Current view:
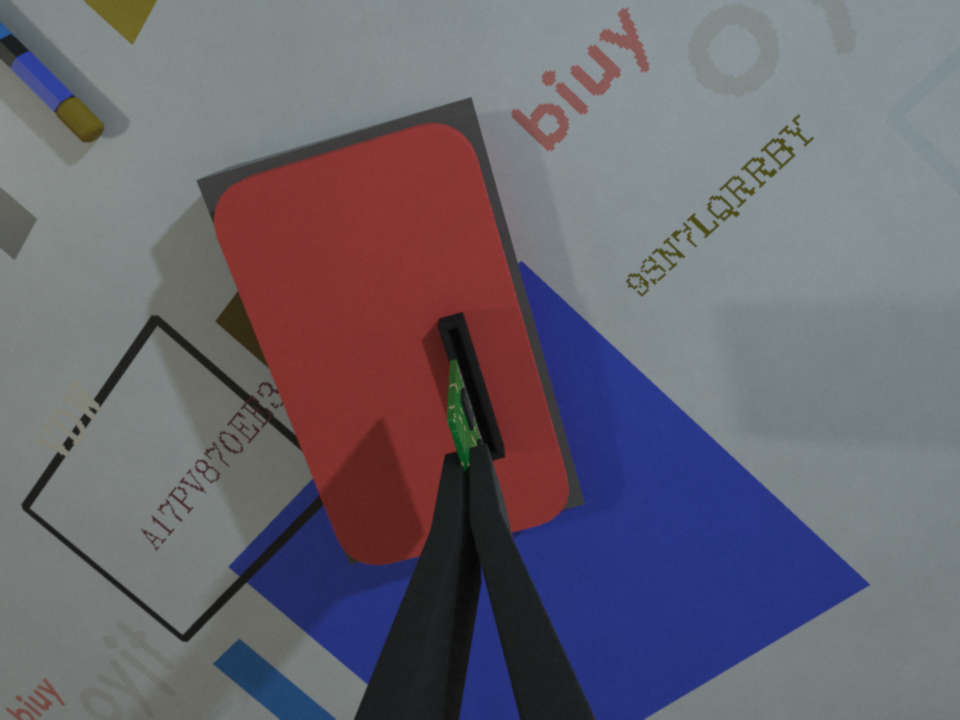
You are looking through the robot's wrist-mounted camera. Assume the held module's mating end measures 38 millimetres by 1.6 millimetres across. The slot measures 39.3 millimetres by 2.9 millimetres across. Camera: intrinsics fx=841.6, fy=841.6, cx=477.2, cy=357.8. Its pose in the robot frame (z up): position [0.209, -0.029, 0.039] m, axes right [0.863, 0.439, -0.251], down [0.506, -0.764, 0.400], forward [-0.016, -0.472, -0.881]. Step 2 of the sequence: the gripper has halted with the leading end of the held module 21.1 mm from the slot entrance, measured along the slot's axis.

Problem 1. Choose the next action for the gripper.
It's lined up and straight, so slide it straight in.

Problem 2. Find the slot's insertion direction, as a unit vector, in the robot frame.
[-0.20, -0.19, -0.96]

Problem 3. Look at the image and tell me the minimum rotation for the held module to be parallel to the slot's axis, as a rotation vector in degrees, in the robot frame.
[0, 0, 0]

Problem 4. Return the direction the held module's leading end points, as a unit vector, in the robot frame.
[-0.20, -0.19, -0.96]

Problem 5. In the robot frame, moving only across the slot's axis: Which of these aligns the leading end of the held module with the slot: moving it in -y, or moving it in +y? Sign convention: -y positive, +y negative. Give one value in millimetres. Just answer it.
0
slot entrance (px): [472, 394]
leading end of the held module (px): [474, 426]
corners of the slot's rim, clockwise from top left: [447, 331], [457, 328], [496, 453], [486, 456]
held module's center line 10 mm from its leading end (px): [474, 443]
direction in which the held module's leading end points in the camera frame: [-0.01, -0.34, 0.94]
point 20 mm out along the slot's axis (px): [472, 423]
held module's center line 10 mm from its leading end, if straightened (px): [474, 443]
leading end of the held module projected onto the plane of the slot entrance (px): [473, 395]
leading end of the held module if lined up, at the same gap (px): [472, 425]
